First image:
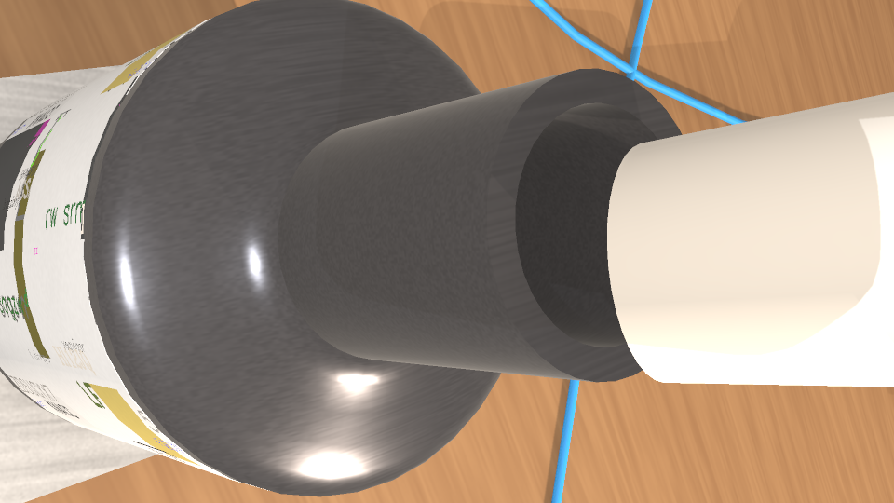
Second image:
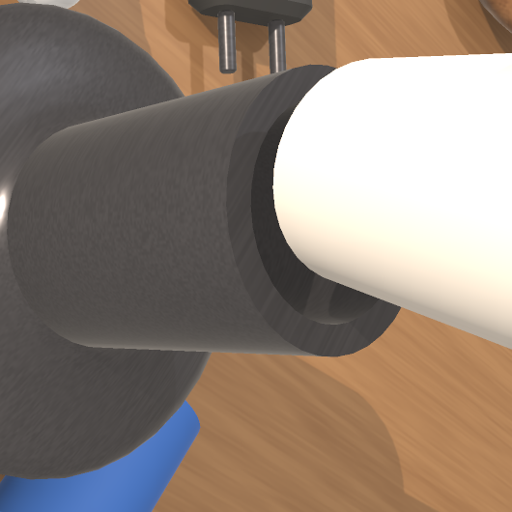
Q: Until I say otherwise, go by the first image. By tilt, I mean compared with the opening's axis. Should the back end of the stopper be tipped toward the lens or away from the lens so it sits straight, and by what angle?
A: Toward the lens, 18°

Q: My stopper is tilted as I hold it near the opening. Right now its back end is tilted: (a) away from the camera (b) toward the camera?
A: a

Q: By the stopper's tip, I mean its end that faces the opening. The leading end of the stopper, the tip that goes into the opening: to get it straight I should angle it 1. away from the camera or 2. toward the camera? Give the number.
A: 1

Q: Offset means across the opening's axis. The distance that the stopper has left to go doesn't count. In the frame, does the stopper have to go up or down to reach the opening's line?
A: It has to go up in the frame.

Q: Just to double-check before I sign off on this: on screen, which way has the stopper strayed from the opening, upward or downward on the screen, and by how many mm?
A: Downward, 3.7 mm

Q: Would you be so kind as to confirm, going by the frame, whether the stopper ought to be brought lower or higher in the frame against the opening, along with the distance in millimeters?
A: Higher, 3.7 mm

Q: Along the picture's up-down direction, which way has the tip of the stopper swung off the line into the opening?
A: Downward

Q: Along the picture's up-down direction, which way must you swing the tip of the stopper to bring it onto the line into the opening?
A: Upward

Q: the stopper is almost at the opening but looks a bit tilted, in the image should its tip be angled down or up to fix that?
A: its tip should be angled up.
